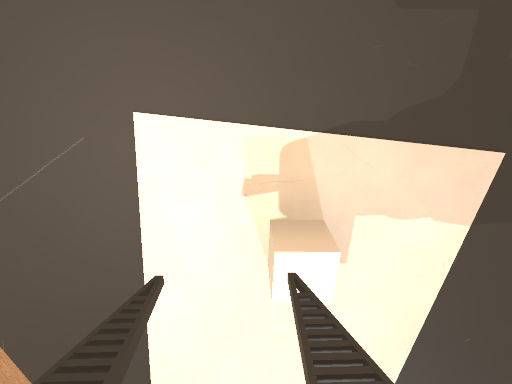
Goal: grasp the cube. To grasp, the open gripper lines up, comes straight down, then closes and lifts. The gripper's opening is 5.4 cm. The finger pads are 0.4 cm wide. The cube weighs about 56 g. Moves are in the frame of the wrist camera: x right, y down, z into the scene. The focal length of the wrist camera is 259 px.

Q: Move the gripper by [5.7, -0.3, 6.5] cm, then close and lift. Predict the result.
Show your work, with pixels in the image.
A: Open fingertips: [280, 242] and [358, 241]
Their height above the table: 1.6 cm
Way in: a finger hits the cube at [278, 261].
Answer: A finger hits the cube on the way in.

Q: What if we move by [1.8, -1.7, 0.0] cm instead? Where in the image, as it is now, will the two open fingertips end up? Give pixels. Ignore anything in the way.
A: [204, 239] and [328, 236]

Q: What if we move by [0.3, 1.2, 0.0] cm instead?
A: [171, 306] and [295, 303]

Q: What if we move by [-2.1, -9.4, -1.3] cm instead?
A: [97, 46] and [237, 44]
